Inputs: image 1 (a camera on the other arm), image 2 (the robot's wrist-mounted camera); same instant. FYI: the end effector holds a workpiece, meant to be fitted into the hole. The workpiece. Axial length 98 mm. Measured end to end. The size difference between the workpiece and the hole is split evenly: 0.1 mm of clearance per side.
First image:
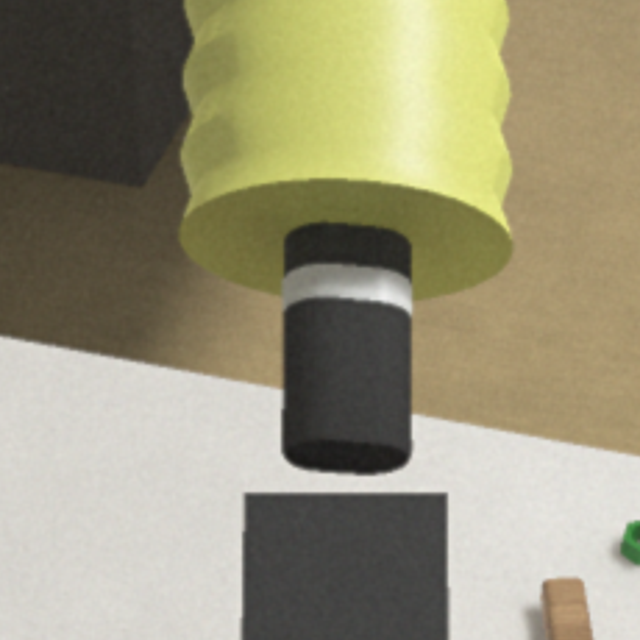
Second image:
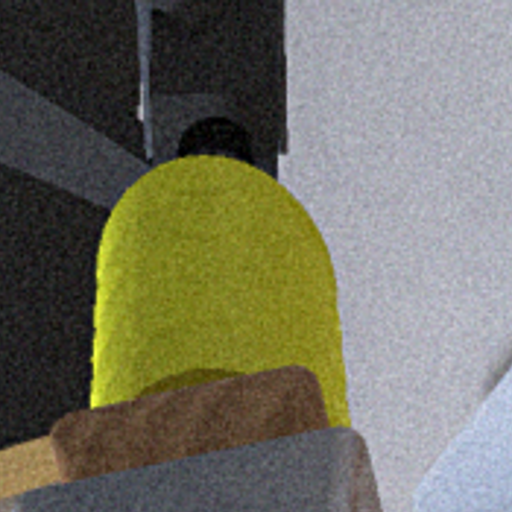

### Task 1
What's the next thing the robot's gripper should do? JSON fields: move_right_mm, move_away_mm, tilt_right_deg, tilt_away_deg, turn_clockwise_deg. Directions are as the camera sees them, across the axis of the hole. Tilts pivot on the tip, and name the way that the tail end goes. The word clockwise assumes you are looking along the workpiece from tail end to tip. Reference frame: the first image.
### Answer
{"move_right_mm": -0.1, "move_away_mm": 0.1, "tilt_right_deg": 0, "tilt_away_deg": 0, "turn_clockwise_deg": 11}
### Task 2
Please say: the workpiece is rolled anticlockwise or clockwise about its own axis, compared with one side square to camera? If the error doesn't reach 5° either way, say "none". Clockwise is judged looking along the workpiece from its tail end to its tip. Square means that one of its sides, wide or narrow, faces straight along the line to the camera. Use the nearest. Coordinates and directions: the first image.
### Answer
anticlockwise
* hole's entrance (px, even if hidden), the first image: [346, 521]
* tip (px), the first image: [346, 458]
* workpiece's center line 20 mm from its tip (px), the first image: [347, 229]
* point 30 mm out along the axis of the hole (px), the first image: [346, 177]
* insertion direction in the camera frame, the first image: [0.00, 0.96, -0.28]
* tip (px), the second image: [215, 194]
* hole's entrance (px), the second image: [216, 168]
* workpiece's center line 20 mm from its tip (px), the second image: [218, 303]
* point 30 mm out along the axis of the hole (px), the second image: [220, 330]
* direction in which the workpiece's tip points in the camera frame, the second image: [-0.02, -0.67, 0.74]
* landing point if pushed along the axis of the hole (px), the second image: [215, 168]
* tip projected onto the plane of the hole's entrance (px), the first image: [346, 520]
